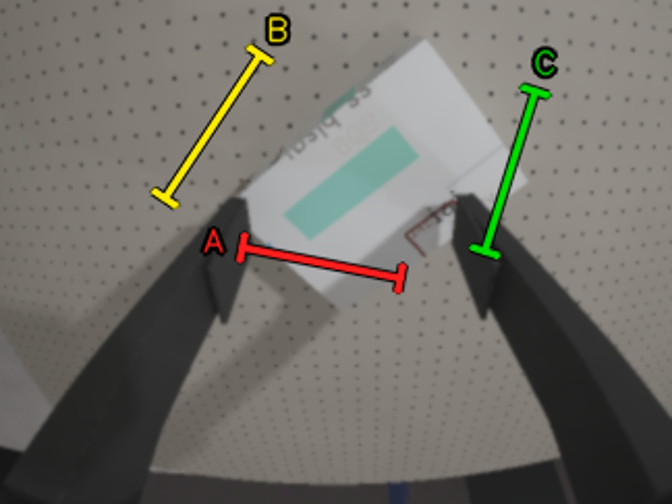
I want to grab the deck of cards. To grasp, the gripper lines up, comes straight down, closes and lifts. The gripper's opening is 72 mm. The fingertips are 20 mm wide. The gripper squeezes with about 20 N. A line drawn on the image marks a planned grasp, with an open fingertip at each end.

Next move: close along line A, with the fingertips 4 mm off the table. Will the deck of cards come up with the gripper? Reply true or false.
false
